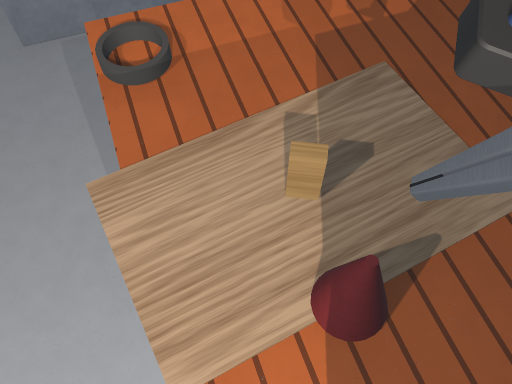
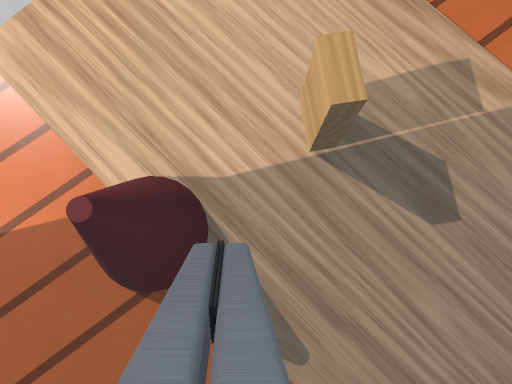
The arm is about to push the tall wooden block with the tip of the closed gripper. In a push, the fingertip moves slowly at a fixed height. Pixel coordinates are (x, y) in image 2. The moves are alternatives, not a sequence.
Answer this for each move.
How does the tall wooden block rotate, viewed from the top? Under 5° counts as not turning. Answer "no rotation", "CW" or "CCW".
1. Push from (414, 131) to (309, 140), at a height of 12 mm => CW
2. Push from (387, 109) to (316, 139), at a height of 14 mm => CW
